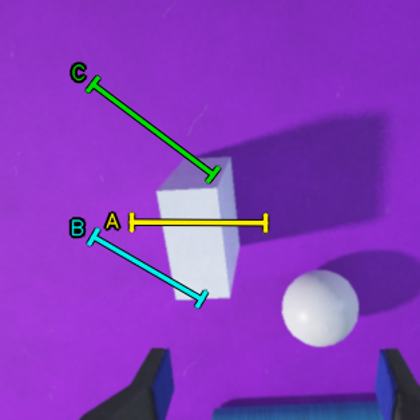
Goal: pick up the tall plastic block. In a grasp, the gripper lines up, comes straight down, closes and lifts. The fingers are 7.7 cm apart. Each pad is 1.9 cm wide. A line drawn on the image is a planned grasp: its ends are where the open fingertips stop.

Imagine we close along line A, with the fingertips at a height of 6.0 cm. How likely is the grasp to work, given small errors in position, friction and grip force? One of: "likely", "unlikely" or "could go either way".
likely
